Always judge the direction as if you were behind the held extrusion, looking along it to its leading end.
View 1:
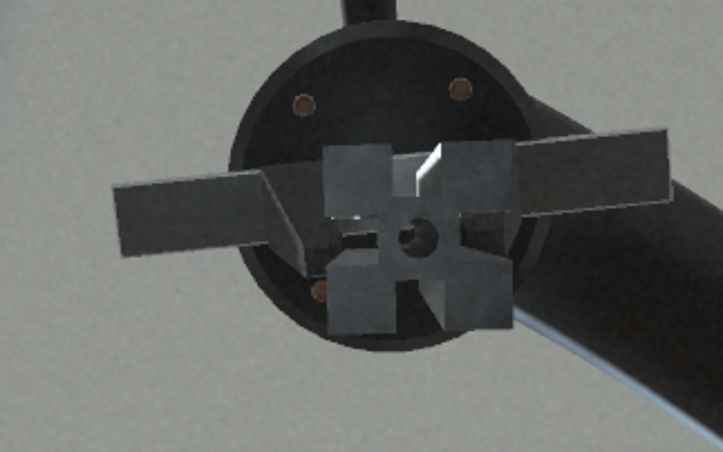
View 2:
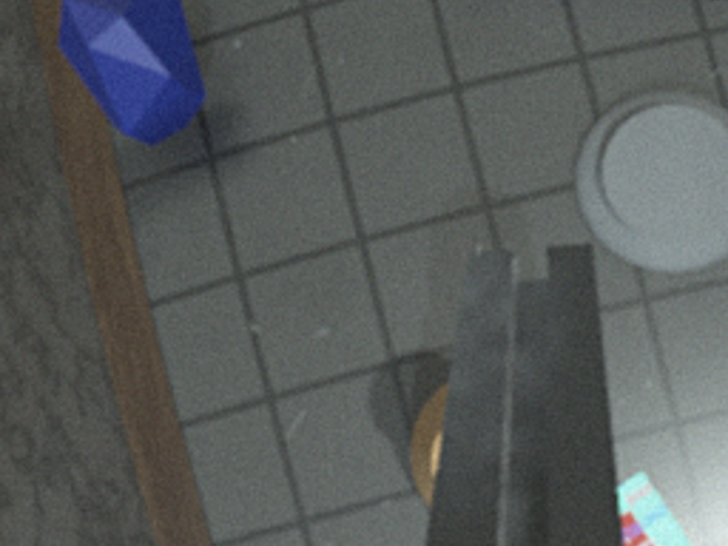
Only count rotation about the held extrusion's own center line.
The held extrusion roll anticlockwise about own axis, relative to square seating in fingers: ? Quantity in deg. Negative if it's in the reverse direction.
+4

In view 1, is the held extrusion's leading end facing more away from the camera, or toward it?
Toward

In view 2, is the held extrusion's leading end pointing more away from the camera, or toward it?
Away
